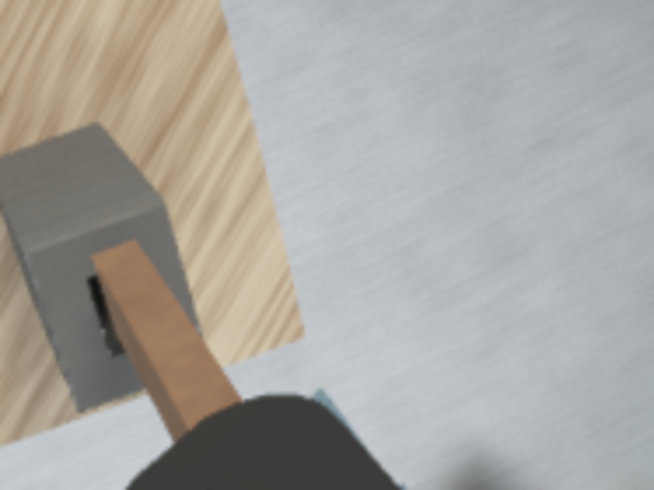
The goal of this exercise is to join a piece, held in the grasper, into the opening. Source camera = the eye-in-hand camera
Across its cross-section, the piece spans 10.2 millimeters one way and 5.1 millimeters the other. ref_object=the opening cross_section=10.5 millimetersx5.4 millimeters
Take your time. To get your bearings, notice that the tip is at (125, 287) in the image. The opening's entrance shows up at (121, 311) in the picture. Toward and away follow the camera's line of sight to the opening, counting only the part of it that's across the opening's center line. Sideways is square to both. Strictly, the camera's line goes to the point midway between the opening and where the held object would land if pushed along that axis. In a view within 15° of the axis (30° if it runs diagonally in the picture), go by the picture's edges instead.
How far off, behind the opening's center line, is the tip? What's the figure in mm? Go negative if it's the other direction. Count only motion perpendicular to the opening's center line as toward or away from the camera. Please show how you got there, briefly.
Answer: Tip at (125, 287), opening at (121, 311)
Gap along the axis ≈ 5.1 mm
Pushed straight in, it lands at (115, 270)
Its miss has a component of 38.9 px toward the viewer
Scale that way ≈ 7.91 px/mm
Offset = 38.9 / 7.91 = 4.9 mm
Answer: -4.9
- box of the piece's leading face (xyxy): [95, 243, 154, 329]
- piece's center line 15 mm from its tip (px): (159, 343)
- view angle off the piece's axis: 26°
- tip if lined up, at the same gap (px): (131, 329)
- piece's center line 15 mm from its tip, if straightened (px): (159, 343)
